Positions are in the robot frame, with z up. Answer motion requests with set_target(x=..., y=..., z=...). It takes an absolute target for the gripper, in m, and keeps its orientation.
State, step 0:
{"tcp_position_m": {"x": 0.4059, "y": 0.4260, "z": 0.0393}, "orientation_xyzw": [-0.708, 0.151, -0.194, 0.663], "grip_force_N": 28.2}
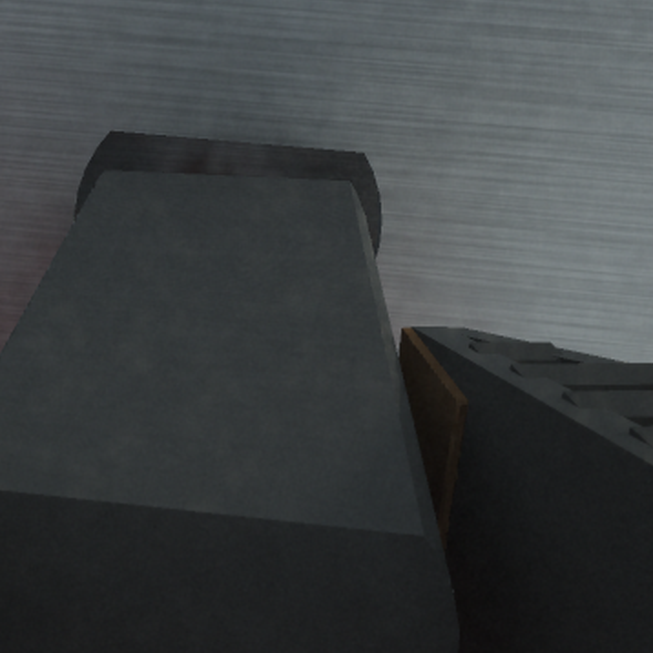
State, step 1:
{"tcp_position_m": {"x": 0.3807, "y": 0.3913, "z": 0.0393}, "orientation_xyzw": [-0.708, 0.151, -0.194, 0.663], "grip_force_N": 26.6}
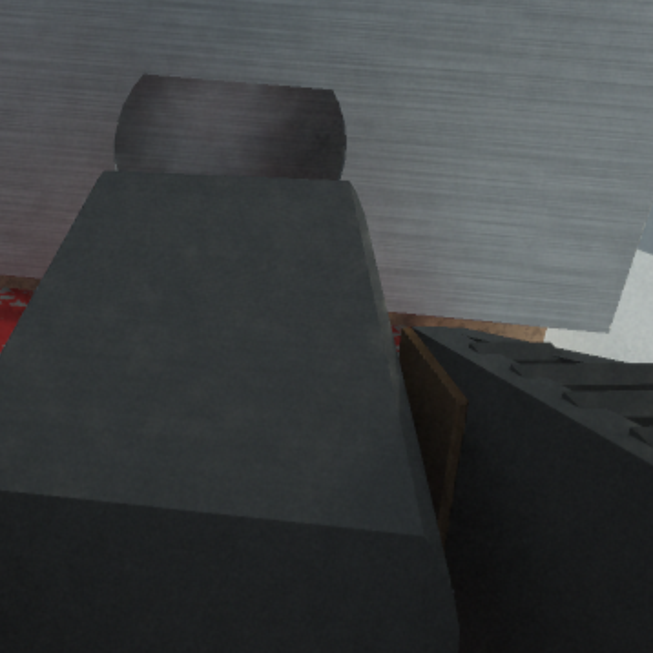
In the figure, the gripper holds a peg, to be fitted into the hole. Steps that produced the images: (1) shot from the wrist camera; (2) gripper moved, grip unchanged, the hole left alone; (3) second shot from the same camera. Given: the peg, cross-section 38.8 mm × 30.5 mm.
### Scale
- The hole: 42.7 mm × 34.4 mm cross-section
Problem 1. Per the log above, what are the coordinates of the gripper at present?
{"x": 0.3807, "y": 0.3913, "z": 0.0393}
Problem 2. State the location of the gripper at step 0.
{"x": 0.4059, "y": 0.4260, "z": 0.0393}
